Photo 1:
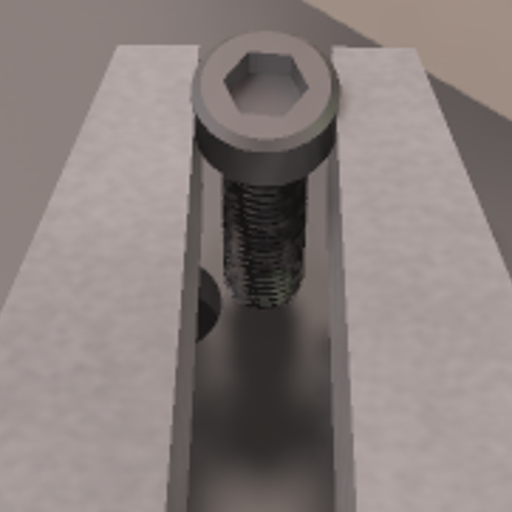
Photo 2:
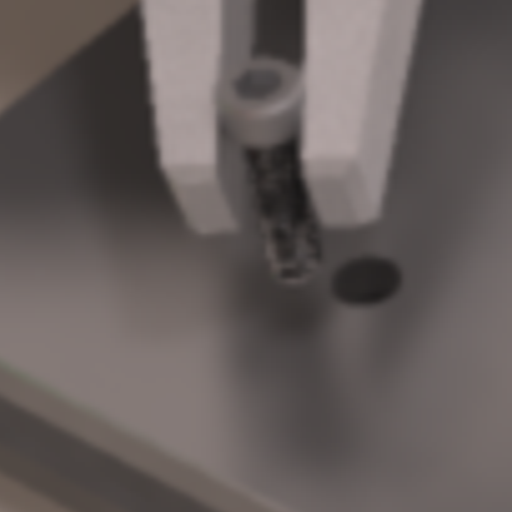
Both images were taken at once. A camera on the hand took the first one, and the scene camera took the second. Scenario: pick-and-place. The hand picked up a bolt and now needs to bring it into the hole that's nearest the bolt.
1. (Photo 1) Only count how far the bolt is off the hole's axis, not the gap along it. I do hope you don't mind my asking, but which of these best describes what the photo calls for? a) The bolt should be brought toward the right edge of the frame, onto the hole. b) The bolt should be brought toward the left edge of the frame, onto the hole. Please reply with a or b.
b
